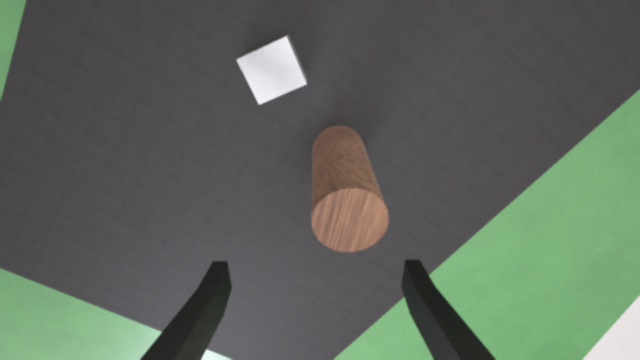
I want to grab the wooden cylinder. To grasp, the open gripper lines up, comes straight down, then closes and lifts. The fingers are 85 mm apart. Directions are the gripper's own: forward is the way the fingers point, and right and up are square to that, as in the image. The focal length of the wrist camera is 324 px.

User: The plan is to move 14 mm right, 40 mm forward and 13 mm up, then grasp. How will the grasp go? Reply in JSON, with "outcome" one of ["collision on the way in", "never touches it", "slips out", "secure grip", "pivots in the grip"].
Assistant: {"outcome": "slips out"}

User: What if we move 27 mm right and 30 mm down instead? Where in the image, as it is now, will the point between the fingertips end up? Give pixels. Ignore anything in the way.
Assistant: (367, 315)

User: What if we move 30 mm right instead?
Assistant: (377, 273)

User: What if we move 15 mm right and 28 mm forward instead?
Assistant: (343, 238)

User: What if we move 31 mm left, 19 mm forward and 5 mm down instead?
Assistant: (259, 257)

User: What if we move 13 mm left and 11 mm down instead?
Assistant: (290, 291)

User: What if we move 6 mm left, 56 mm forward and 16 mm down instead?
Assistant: (307, 232)

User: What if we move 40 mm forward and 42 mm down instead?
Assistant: (316, 277)

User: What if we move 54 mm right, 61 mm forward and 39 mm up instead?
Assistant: (404, 152)
